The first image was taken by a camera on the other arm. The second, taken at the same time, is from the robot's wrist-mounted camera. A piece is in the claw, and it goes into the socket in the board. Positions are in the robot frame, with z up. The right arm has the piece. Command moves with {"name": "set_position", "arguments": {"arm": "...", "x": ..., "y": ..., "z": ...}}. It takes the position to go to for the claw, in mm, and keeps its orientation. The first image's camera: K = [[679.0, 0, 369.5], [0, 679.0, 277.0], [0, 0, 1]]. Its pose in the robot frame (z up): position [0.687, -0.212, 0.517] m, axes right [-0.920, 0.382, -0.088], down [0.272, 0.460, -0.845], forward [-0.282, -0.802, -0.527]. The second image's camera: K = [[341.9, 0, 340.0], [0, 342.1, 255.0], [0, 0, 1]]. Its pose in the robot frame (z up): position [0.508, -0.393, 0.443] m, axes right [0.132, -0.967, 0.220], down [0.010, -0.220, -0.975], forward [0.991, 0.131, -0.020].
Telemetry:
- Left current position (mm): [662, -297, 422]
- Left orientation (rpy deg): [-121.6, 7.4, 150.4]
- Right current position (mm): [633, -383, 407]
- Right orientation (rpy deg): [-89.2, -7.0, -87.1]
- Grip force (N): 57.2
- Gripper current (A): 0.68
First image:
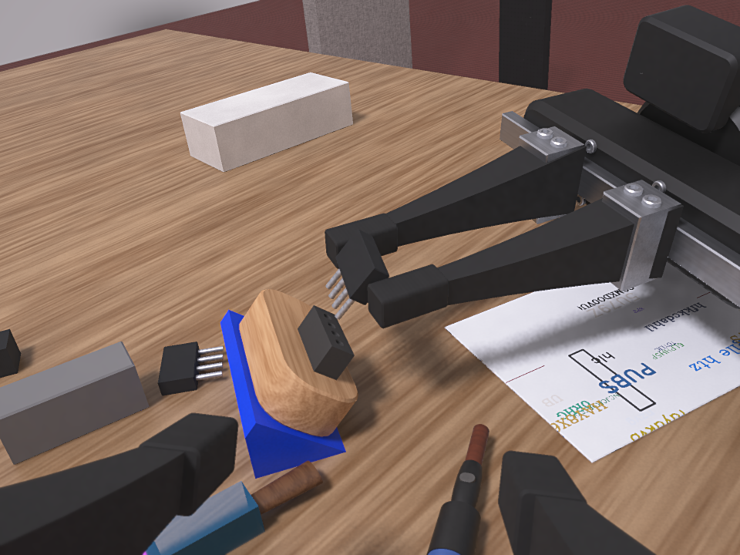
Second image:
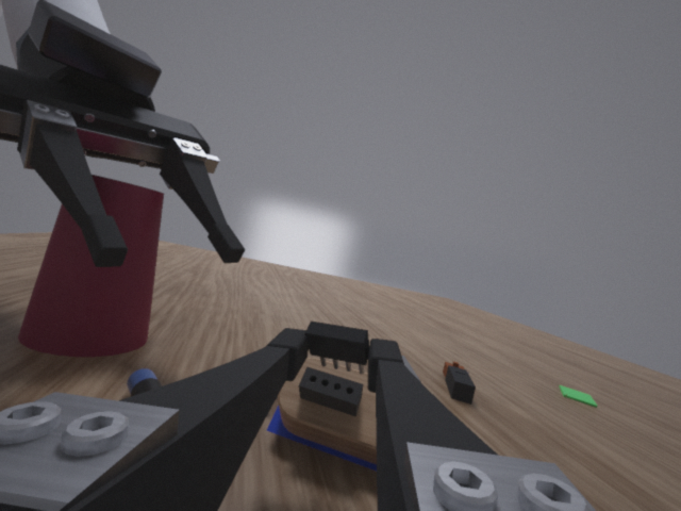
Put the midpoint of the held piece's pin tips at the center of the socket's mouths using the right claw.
{"name": "set_position", "arguments": {"arm": "right", "x": 635, "y": -380, "z": 399}}
